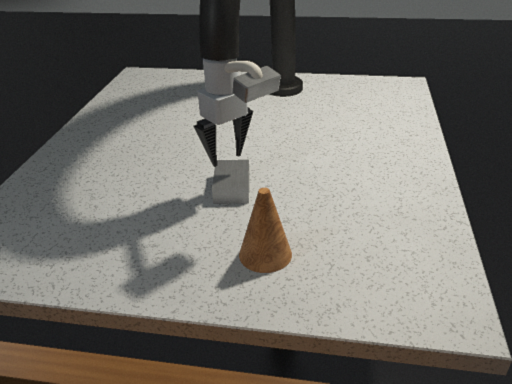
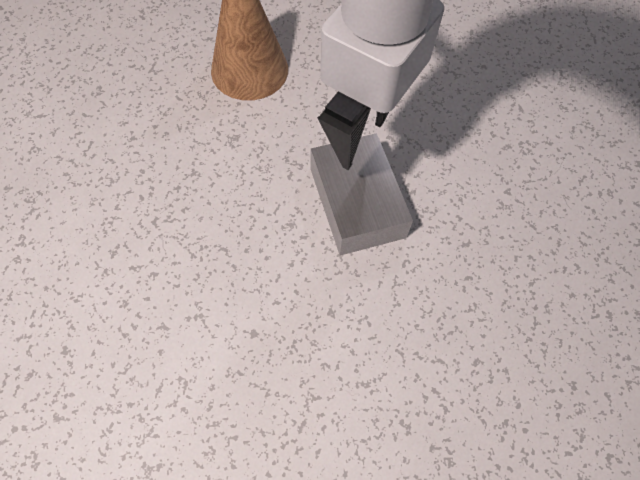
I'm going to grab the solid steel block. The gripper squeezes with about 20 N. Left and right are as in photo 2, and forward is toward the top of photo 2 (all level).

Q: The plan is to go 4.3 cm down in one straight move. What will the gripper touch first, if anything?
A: The solid steel block
